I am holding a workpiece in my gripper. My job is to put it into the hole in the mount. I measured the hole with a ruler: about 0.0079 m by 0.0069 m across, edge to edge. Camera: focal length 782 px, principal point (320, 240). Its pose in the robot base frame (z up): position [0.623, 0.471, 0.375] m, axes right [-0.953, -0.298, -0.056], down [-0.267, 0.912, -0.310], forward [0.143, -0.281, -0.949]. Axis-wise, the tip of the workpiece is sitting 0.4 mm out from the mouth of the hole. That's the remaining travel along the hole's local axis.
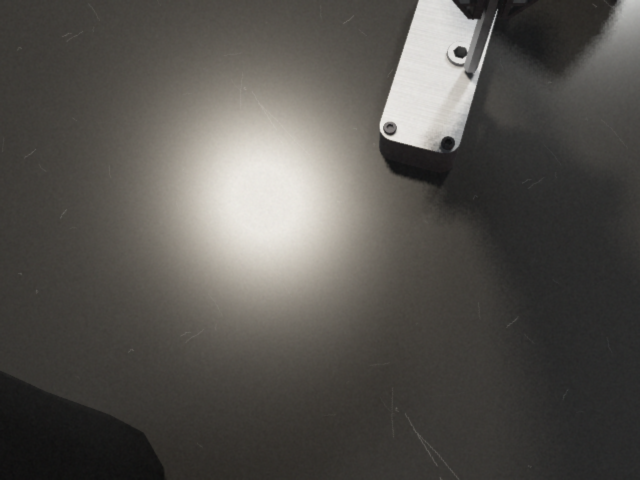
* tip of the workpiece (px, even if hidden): (470, 67)
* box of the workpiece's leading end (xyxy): [464, 63, 476, 72]
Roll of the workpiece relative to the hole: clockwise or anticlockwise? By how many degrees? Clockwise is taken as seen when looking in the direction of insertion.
anticlockwise, 16°
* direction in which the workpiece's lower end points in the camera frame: [0.00, 0.37, 0.93]
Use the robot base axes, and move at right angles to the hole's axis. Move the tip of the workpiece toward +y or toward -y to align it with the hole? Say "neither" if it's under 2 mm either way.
-y
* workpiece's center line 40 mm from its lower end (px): (486, 17)
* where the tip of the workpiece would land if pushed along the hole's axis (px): (470, 68)
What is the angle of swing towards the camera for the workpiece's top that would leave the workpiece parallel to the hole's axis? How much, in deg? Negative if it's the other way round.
4
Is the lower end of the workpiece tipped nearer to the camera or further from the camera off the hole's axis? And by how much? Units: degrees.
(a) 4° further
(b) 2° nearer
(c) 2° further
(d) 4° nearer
d
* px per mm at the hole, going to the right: 2.0
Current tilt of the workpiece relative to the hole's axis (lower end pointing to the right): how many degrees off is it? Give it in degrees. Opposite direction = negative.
-2
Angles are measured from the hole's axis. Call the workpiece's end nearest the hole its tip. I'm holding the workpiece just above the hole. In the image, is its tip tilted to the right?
No
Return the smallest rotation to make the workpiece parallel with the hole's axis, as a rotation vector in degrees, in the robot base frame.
[-4, 2, 0]
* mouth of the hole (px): (460, 52)
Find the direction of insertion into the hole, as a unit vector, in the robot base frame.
[0.00, 0.00, -1.00]
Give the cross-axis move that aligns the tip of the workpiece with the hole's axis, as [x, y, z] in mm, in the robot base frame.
[6.9, -7.5, 0.0]
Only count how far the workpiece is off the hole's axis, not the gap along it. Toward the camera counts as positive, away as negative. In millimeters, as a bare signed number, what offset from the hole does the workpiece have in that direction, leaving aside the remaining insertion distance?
8
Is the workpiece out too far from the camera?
No
